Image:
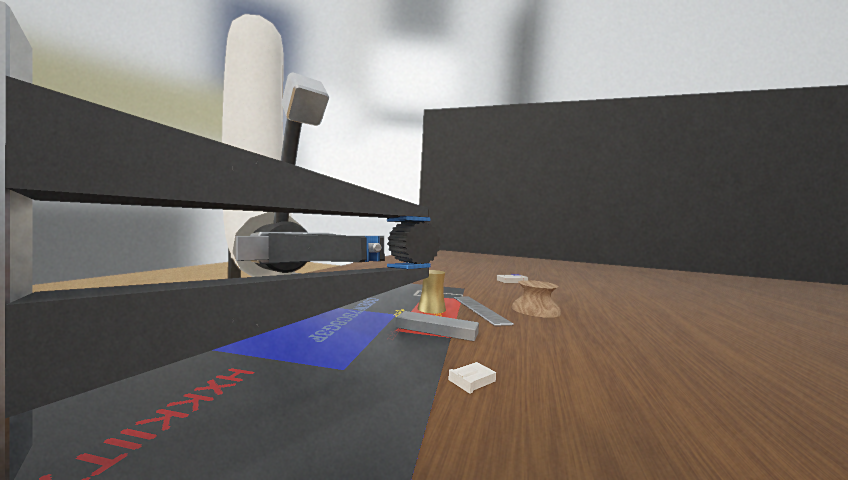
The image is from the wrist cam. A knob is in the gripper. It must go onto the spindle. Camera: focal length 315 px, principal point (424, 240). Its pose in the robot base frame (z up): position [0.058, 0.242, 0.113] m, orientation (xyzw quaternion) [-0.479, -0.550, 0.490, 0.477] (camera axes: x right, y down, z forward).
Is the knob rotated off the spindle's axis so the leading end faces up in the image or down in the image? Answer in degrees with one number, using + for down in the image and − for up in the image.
-3
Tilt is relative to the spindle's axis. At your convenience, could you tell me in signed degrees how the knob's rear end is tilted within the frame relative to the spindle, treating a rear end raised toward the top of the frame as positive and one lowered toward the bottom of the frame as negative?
-3°
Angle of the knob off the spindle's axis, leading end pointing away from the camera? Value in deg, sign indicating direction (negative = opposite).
5
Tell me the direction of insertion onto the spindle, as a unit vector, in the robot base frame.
[-0.71, -0.70, -0.10]
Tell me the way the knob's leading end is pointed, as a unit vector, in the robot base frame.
[-0.77, -0.64, -0.04]
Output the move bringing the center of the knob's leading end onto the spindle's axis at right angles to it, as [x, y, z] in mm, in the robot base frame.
[0.1, 0.4, -3.2]
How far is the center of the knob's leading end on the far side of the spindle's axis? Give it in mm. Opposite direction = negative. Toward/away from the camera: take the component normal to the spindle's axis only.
0
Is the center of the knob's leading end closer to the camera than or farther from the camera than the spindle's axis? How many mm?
0 mm
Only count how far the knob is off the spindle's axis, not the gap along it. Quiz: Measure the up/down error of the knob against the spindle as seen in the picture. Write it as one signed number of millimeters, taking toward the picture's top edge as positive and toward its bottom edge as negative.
+3 mm
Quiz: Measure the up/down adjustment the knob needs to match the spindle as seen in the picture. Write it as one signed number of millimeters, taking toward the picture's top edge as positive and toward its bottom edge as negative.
-3 mm
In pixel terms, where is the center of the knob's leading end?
(404, 241)
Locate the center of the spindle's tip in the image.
(377, 247)
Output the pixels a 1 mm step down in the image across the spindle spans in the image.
1.8
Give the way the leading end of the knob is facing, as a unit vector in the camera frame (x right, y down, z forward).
[-0.57, -0.05, 0.82]
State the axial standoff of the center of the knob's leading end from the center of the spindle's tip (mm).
26
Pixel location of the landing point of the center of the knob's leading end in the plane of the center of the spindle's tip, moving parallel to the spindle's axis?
(377, 242)
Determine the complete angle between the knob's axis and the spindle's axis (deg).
6
